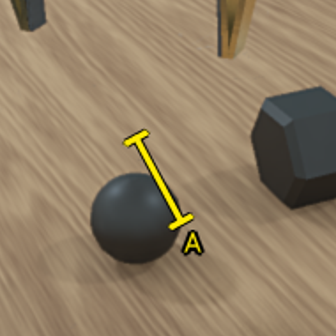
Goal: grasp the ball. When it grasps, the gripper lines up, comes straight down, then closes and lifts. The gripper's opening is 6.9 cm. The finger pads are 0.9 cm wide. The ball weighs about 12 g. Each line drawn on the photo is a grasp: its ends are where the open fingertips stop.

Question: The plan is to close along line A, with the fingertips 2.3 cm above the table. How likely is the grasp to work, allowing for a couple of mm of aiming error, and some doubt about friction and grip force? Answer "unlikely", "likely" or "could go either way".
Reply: unlikely
